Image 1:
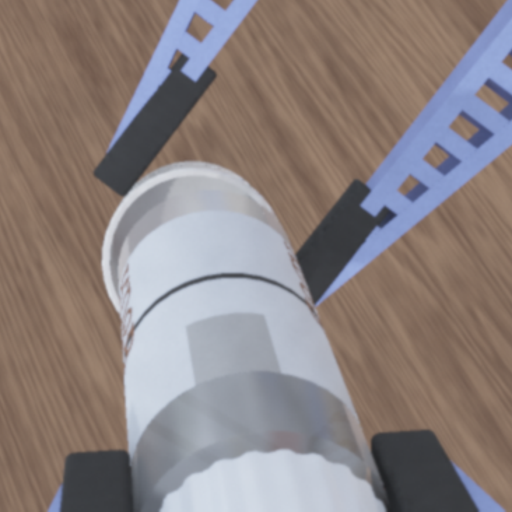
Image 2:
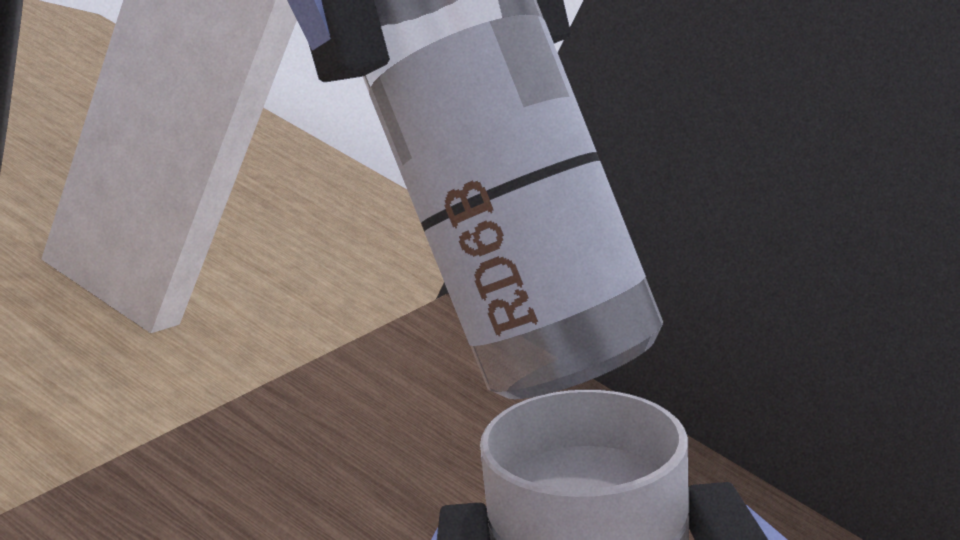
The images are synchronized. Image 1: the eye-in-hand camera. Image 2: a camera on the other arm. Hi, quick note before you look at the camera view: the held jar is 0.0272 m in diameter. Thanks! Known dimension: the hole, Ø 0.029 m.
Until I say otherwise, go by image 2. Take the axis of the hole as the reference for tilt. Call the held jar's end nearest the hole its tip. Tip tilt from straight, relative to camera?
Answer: 13° toward the camera.
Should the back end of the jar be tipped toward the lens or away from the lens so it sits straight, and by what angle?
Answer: Toward the lens, 13°
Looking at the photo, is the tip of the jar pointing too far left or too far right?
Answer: It's pointing too far right.
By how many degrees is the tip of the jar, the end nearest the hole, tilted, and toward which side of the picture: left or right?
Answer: 18° to the right
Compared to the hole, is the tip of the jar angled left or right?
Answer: Right.
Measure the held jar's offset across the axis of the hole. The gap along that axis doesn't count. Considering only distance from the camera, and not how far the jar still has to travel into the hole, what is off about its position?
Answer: It is too close to the camera
